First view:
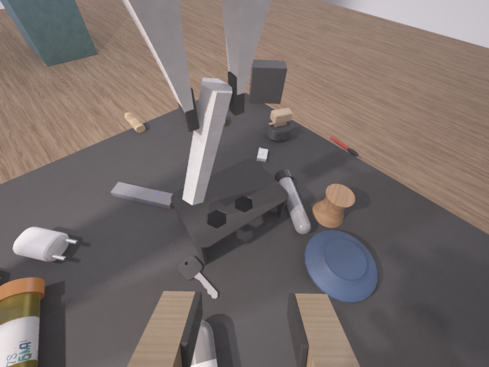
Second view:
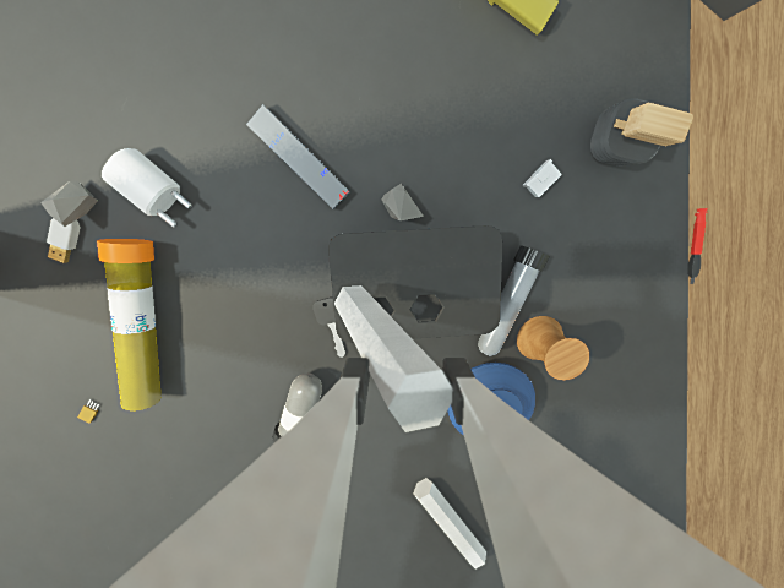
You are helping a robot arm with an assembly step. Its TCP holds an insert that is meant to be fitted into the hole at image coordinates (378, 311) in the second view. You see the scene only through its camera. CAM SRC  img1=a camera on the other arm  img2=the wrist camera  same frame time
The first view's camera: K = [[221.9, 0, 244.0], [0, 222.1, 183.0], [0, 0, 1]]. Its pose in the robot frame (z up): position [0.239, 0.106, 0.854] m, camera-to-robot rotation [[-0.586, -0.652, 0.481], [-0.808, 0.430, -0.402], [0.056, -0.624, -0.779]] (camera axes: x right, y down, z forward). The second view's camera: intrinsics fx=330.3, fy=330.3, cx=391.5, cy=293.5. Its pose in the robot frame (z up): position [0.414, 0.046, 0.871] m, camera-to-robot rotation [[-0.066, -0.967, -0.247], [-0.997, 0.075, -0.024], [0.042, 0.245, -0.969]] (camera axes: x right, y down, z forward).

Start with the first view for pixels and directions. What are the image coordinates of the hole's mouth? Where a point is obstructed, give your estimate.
(216, 218)

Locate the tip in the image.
(193, 196)

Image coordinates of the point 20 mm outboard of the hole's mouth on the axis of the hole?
(216, 208)

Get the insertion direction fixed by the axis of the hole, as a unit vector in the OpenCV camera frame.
[-0.06, 0.62, 0.78]

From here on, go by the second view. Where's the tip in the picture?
(352, 301)

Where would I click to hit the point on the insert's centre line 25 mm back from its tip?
(361, 314)

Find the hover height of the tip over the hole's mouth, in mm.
31.2

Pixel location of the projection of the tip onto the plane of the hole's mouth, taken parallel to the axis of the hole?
(356, 289)

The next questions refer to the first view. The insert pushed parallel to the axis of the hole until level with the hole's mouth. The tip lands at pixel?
(197, 213)

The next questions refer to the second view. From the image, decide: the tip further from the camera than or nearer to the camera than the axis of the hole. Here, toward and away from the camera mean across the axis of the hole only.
nearer

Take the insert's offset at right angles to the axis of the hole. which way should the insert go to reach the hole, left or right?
right

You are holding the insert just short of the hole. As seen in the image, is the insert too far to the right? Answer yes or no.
No

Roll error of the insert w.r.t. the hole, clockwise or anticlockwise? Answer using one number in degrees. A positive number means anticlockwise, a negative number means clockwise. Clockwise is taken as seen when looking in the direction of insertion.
-3

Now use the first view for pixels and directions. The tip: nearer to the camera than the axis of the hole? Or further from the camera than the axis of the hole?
further
